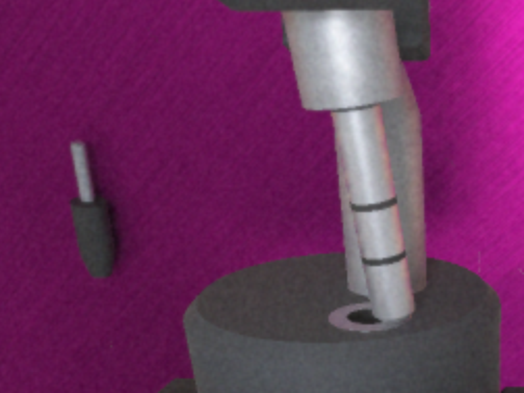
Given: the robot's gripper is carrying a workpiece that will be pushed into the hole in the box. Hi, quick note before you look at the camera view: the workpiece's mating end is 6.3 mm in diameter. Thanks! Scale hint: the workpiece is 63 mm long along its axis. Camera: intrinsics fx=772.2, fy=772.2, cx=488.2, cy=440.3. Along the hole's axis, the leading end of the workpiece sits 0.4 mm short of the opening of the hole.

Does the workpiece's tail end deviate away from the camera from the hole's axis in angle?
no

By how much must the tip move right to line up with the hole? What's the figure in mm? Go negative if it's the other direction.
-3.6

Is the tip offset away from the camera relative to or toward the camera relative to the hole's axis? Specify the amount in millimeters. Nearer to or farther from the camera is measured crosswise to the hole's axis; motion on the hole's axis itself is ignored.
toward, 1.9 mm

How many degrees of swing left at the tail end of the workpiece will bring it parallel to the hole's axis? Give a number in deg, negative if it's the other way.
-7

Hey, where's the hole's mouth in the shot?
(370, 316)

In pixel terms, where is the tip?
(395, 316)

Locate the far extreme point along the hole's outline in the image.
(370, 308)

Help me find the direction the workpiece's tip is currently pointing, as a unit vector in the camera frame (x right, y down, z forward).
[0.11, 0.84, 0.53]

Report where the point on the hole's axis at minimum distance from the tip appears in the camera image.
(370, 313)

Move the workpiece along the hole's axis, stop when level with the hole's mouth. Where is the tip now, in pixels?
(395, 319)
